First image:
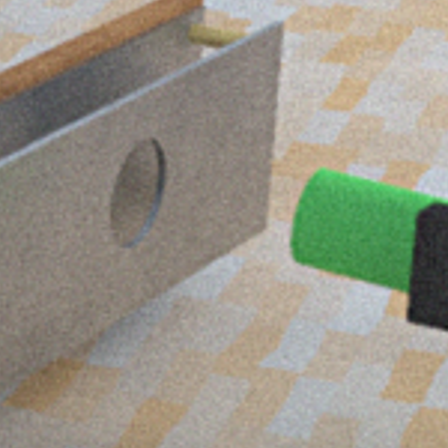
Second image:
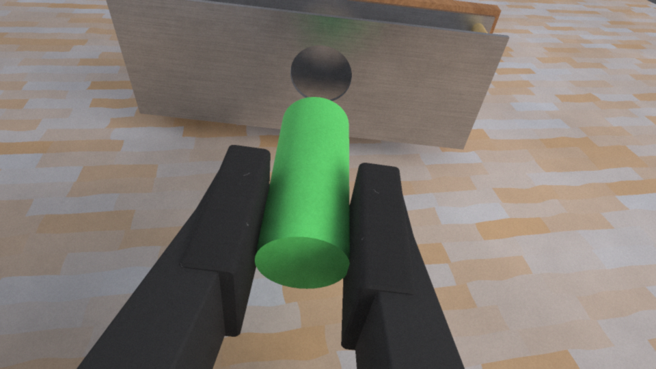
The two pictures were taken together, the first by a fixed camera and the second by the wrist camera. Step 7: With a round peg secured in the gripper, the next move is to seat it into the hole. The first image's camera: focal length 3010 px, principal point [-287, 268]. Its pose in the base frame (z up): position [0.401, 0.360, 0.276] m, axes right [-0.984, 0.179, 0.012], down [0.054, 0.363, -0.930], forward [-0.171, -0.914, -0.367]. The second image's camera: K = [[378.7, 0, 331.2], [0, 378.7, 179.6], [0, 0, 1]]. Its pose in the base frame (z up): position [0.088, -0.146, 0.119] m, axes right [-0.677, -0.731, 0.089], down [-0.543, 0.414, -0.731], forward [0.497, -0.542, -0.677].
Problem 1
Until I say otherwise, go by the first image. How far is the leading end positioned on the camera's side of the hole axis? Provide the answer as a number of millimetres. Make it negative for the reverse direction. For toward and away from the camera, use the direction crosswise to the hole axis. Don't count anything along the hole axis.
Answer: -0.1
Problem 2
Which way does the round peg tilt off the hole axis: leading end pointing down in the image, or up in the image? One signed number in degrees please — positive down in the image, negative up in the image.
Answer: -1
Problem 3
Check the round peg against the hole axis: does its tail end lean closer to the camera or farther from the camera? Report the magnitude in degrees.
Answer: 3° farther
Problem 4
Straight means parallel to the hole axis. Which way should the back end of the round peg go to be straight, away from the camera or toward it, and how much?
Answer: Toward the camera, 3 degrees.
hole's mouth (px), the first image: [138, 193]
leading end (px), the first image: [311, 215]
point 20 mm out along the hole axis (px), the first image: [218, 212]
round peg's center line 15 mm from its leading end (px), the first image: [376, 233]
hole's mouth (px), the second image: [321, 75]
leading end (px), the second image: [315, 125]
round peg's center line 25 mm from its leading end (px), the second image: [310, 180]
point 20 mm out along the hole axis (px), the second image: [316, 100]
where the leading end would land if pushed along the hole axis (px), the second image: [325, 67]
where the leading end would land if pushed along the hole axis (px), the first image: [142, 176]
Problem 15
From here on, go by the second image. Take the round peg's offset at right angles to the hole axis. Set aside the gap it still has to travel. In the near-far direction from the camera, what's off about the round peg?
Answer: It's too near the camera.
